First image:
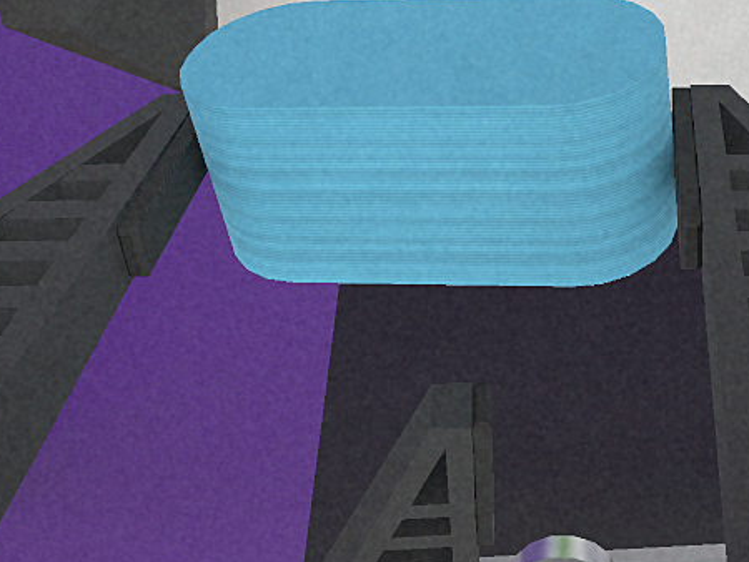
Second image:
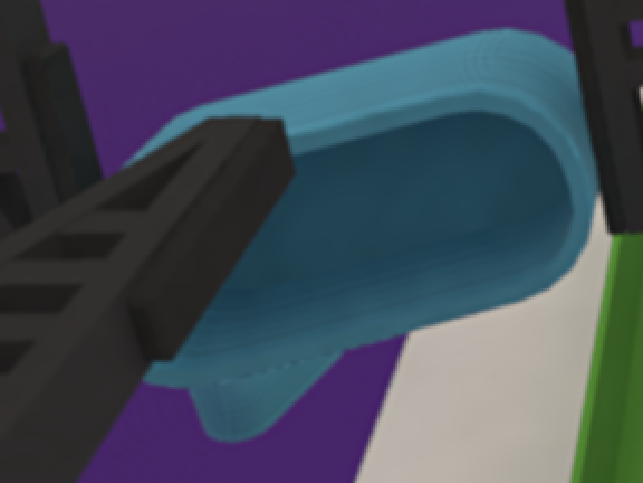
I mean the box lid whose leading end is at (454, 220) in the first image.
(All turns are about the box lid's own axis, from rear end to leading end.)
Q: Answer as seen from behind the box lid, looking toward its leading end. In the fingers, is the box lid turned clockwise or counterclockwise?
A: Clockwise
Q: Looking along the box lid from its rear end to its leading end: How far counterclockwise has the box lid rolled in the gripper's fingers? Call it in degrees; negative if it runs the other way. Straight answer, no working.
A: -6.7
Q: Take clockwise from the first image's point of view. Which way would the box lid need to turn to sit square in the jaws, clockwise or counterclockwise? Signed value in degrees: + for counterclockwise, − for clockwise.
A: 6.7
